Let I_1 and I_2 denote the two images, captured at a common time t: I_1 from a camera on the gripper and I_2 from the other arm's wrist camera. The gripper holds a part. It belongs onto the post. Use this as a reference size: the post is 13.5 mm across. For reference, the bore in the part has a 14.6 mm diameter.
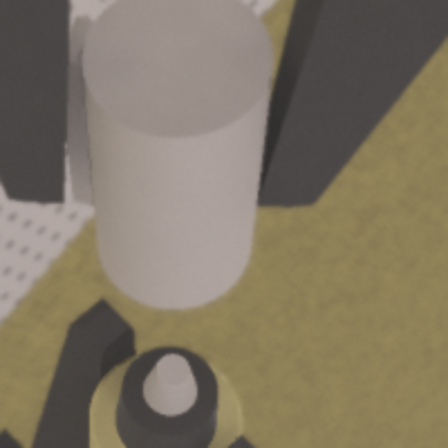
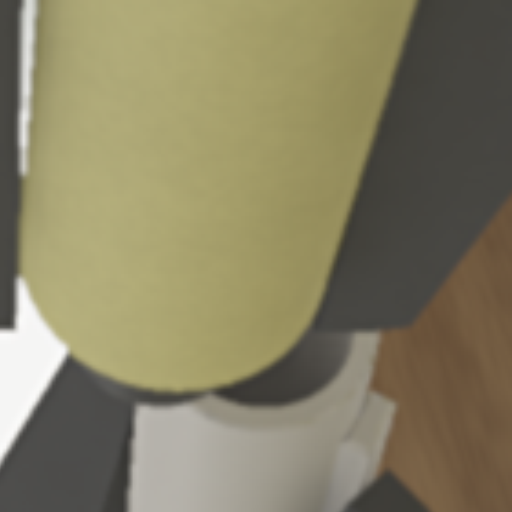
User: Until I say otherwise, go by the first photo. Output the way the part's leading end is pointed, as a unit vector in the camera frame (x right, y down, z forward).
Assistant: [0.08, 0.44, 0.90]
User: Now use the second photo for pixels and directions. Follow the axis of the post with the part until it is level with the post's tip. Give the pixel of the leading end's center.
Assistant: (275, 271)
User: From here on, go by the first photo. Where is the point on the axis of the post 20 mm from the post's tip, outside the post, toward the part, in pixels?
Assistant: (183, 299)
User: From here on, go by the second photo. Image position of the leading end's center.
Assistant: (260, 325)
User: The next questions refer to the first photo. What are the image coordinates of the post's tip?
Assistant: (173, 369)
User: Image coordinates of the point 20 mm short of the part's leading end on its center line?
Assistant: (175, 151)
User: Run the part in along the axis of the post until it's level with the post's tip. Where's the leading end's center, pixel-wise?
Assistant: (170, 272)
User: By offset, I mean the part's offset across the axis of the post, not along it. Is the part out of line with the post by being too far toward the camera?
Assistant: No
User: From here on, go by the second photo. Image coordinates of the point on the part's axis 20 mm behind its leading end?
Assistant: (241, 441)
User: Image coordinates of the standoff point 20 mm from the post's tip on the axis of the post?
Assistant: (126, 487)
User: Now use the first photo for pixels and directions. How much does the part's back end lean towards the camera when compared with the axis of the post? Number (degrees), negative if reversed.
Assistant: -1
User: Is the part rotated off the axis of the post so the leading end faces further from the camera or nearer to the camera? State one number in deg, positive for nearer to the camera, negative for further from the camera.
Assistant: 1
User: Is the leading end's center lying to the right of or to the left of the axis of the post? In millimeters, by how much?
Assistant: Left, 1.9 mm
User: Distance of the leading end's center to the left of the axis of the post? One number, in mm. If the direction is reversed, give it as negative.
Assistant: 1.9
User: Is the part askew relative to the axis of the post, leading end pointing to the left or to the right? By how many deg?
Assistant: Right, 3°
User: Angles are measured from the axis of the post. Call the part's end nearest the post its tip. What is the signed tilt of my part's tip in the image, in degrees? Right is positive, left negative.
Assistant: 3°
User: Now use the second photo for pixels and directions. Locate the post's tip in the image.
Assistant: (148, 374)
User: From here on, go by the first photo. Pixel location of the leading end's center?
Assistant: (173, 241)
